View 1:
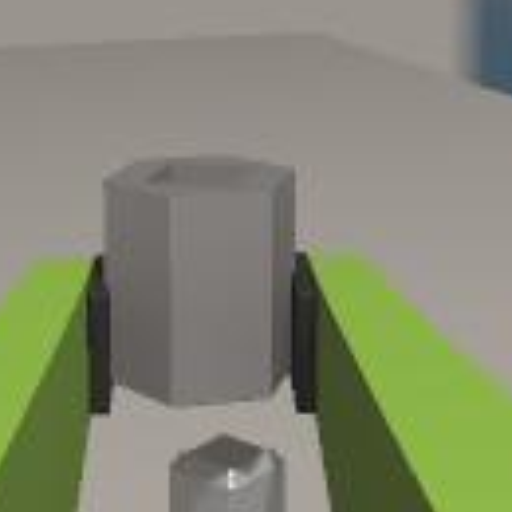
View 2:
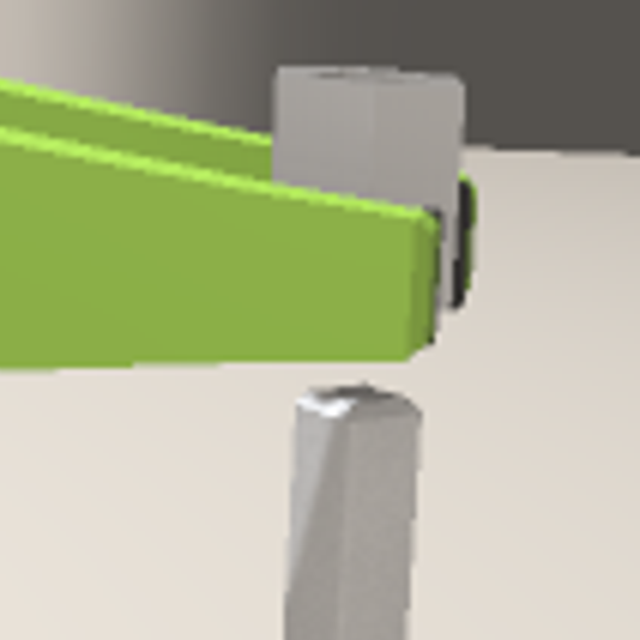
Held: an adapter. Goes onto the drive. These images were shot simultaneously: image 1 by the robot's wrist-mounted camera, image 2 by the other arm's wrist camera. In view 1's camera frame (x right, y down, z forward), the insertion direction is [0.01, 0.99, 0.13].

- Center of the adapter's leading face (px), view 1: [202, 373]
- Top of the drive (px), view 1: [227, 451]
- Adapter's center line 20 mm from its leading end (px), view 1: [200, 193]
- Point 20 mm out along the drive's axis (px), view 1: [225, 275]
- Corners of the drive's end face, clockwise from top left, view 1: [176, 452], [222, 431], [277, 449], [231, 472]
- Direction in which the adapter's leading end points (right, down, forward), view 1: [0.01, 0.99, 0.13]
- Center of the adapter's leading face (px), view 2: [356, 296]
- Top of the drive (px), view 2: [359, 393]
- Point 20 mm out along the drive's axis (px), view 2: [371, 196]
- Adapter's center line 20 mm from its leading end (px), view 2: [368, 98]
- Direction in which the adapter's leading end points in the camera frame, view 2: [-0.06, 0.97, 0.22]
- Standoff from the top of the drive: 9.4 mm
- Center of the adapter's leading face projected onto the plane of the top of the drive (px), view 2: [351, 387]
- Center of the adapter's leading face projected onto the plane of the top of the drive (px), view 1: [203, 456]
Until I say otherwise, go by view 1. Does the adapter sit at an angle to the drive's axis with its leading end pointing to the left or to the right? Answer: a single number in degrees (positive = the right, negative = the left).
0
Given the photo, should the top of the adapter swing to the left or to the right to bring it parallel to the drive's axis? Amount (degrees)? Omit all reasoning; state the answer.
0°
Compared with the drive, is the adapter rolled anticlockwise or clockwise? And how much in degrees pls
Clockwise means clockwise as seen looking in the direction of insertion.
Anticlockwise, 24°
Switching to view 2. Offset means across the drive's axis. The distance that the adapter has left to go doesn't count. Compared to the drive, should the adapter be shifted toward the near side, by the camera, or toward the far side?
Toward the near side, 2.8 mm.
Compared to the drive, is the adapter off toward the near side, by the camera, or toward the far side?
Toward the far side, 2.8 mm.
